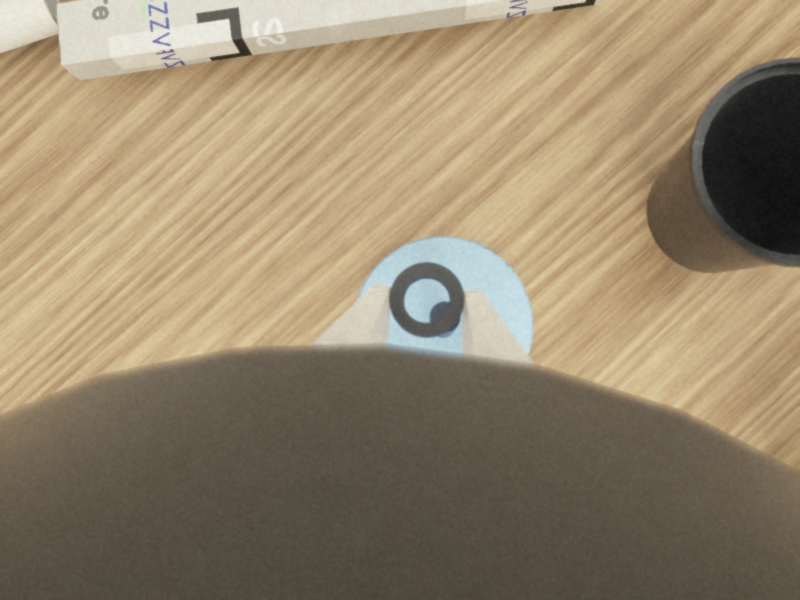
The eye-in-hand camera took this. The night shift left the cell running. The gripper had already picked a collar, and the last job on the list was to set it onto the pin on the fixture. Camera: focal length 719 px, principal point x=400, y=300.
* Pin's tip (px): x=445, y=316
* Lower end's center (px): x=426, y=301
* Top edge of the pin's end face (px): x=444, y=301
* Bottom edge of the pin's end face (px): x=445, y=332
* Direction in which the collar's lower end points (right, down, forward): [0.04, 0.09, 0.99]
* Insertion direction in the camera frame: [0.04, 0.09, 0.99]
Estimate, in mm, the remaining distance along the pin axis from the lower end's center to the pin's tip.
Hard to tell when looking along the axis: probably 0 to 6 mm. A side view would settle it.
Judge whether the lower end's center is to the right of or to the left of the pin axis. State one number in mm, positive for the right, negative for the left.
-3.8
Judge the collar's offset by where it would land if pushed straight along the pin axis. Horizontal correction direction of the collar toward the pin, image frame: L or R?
R
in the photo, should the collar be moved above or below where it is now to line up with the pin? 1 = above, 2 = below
2
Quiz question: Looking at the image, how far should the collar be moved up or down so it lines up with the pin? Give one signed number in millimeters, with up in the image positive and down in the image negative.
-3.3 mm
